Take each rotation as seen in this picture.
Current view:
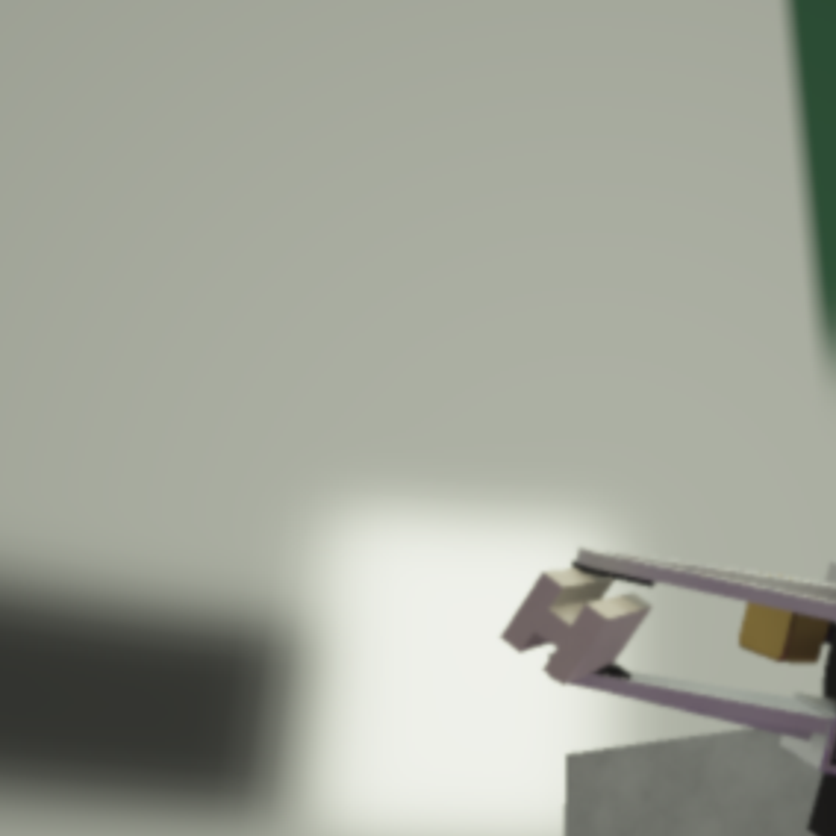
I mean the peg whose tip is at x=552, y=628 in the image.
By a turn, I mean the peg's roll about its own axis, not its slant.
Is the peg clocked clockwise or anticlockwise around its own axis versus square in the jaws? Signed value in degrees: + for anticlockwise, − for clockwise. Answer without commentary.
-19.9
